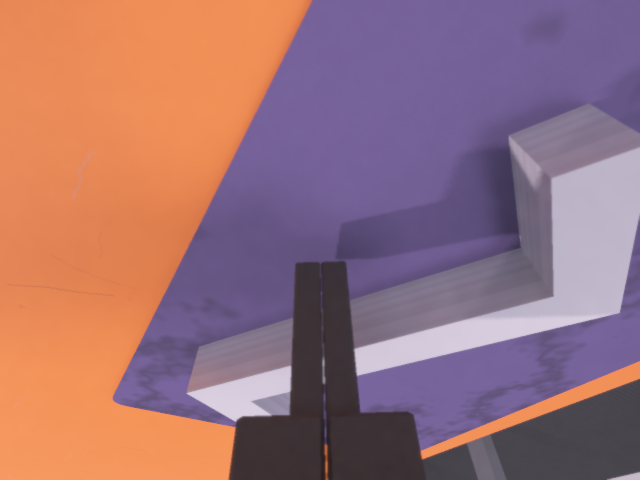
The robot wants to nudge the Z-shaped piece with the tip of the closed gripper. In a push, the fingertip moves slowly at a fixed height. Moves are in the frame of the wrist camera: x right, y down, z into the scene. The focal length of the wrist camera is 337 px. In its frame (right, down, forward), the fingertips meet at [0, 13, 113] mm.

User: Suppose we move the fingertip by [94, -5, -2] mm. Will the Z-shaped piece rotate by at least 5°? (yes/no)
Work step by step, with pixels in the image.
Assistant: The push goes from [321, 277] to [607, 263].
In the image, it goes mostly right.
The center of mass is at [370, 332].
The push's line passes above the center of mass.
Pushing right, above the center of mass, turns it clockwise.
Answer: yes
